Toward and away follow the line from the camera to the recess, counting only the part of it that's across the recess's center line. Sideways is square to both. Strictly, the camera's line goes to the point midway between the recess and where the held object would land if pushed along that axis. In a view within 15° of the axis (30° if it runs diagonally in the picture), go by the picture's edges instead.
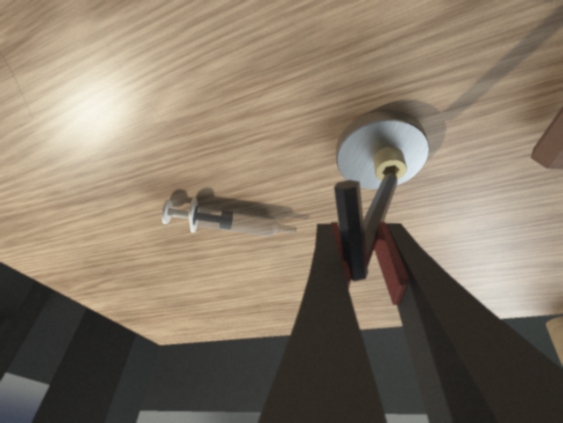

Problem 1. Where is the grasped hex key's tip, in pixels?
(390, 179)
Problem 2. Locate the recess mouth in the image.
(391, 171)
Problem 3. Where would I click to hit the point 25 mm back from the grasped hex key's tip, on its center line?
(380, 205)
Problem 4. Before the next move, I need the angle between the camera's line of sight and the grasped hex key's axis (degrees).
22
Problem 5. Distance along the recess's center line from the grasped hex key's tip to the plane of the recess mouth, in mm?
7 mm
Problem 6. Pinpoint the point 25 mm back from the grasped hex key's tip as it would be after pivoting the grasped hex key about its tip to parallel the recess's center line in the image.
(400, 229)
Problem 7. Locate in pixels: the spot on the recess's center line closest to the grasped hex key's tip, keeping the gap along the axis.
(393, 183)
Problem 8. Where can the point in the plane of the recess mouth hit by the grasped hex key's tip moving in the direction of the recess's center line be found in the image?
(388, 167)
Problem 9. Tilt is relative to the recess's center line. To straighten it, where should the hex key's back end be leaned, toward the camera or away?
It should be leaned away from the camera.
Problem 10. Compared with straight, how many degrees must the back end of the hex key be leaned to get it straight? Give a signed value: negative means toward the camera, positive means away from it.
+27°
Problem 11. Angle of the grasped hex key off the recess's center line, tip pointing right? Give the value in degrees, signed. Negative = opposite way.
11
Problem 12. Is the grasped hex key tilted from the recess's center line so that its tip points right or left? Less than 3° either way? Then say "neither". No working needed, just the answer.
right
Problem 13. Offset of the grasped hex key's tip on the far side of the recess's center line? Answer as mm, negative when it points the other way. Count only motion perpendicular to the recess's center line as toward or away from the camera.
-2
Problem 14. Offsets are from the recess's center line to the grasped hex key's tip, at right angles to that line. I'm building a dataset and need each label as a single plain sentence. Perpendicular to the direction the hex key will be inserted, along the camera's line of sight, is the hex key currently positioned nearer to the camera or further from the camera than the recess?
It is positioned nearer to the camera.
